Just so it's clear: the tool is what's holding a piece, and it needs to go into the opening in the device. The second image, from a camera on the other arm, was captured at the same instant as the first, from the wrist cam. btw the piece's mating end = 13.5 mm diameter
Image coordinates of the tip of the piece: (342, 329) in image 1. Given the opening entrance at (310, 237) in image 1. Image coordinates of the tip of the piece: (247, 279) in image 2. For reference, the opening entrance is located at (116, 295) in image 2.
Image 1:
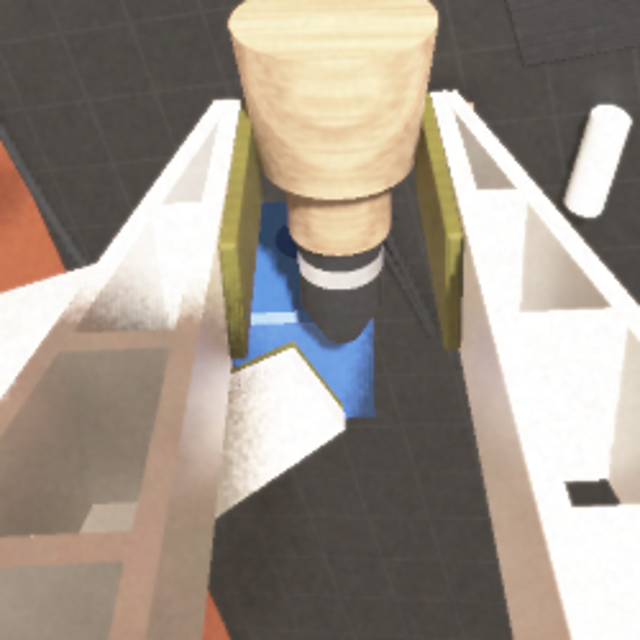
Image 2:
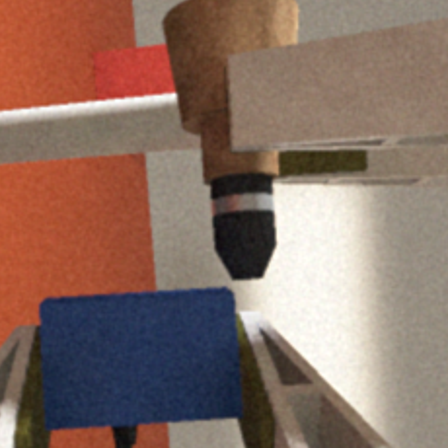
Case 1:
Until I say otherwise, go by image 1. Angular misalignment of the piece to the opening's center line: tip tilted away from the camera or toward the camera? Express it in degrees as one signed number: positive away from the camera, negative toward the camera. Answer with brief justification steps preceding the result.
If it were straight, the piece would be seen about 48° from end-on
It's seen about 48° from end-on
Its tail end leans 48 - 48 = 0°
Final answer: 0
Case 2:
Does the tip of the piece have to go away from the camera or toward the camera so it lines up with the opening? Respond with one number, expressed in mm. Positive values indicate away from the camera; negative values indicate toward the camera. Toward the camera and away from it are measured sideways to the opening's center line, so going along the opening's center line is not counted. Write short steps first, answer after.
Image 1: tip at (342, 329), opening at (310, 237)
Image 2: tip at (247, 279), opening at (116, 295)
Let g be the gap along the axis, d the offset away from image 1's camera, and s the offset to the right in image 1
s ≈ 5.1 mm
In image 1 it looks -15.5 mm out along the axis: 0.8 g + 0.6 d - 0.01 s = -15.5
In image 2 it looks 28.4 mm across the axis (right is positive): -1.0 d = 28.4
Solving: g = 2.0 mm, d = -28.4 mm
Final answer: 28.4
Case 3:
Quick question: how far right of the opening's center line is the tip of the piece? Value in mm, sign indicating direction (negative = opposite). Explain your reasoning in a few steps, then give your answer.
Tip at (342, 329), opening at (310, 237)
Gap along the axis ≈ 1.9 mm
Pushed straight in, it lands at (342, 338)
Its miss has a component of 27.7 px right
Scale that way ≈ 5.45 px/mm
Offset = 27.7 / 5.45 = 5.1 mm
Final answer: 5.1
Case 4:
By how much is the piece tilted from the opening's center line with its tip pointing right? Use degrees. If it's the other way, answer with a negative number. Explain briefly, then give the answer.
Tip at (342, 329)
50 mm back along its center line: (335, 63)
If it were straight, that would be at (331, 63)
The difference has a component of 3.4 px right
At about 6.83 px/mm, that's 3.4 / 6.83 = 0.5 mm
Its tail end leans asin(0.5 / 50) = 1° that way, so its tip points left
Final answer: -1
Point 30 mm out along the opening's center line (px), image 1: (302, 104)
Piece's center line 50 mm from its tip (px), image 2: (231, 52)
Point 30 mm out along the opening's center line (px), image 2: (108, 151)
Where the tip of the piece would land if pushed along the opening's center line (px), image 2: (248, 288)
